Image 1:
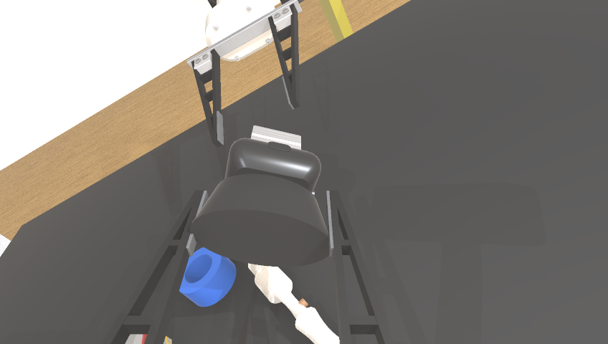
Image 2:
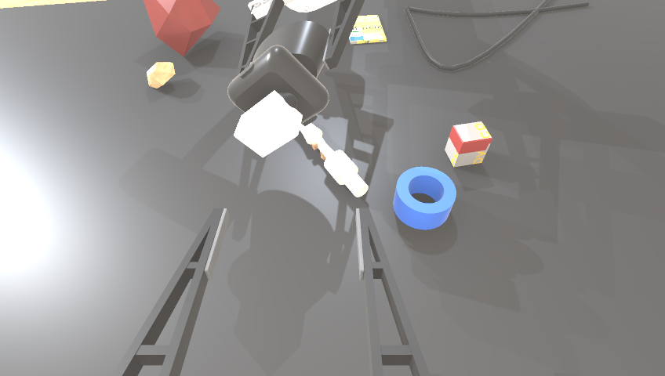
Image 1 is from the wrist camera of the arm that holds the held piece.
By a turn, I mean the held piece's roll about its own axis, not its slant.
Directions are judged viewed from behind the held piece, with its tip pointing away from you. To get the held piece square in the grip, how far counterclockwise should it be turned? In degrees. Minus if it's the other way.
15
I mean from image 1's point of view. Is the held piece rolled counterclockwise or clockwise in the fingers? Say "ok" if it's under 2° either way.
Clockwise
